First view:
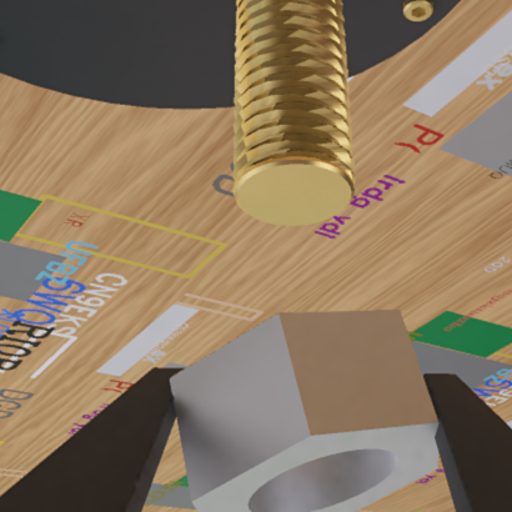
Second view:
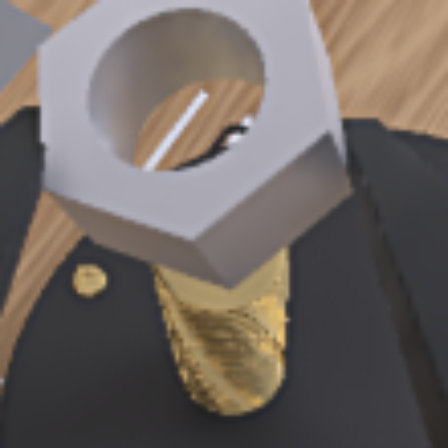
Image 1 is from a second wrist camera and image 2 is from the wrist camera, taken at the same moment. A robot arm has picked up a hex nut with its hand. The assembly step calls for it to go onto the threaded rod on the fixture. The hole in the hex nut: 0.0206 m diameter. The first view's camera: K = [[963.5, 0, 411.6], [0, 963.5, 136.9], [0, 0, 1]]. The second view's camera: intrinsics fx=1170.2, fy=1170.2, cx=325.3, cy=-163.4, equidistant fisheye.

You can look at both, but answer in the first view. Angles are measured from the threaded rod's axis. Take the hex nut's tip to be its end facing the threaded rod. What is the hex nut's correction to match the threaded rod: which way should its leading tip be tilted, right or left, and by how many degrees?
Right, 12 degrees
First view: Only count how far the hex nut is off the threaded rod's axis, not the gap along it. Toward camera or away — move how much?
0.7 mm toward the camera.
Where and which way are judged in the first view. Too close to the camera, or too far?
Too far.
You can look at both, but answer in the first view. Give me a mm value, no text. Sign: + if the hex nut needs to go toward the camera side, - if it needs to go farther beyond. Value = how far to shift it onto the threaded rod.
0.7
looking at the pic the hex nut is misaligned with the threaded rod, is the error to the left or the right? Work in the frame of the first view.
to the left
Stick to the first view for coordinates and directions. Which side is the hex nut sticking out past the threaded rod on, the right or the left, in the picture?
left
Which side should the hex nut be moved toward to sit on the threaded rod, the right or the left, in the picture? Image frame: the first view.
right
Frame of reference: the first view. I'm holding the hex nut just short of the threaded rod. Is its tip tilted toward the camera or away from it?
Away from the camera.
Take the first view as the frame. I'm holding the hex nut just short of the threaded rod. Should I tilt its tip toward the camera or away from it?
Toward the camera.
